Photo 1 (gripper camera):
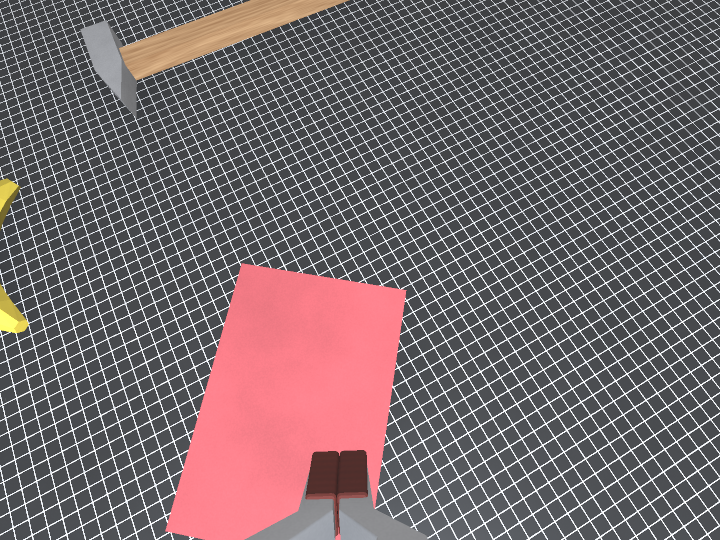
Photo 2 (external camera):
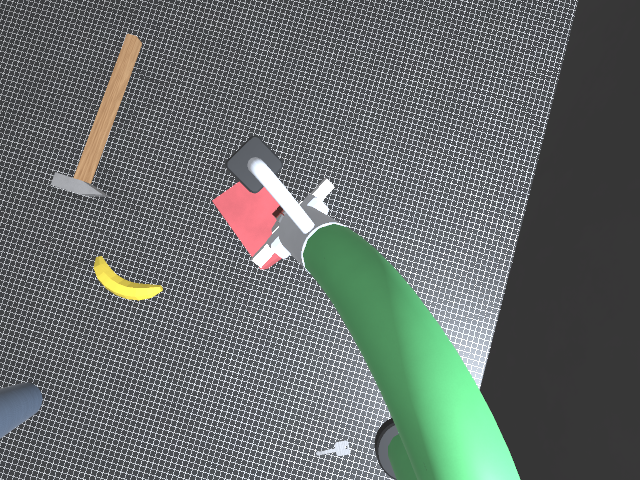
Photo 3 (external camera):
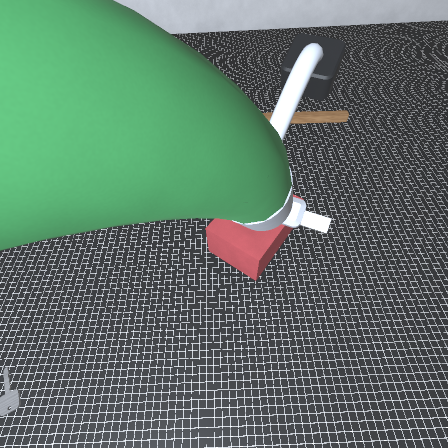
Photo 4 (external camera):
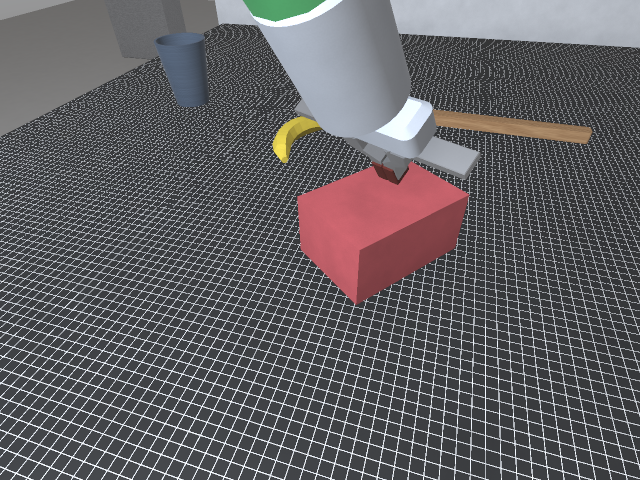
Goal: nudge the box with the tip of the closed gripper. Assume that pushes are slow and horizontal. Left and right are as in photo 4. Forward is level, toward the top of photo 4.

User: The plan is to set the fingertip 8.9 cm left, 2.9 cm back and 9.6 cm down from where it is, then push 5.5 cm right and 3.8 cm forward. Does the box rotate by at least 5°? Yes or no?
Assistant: No
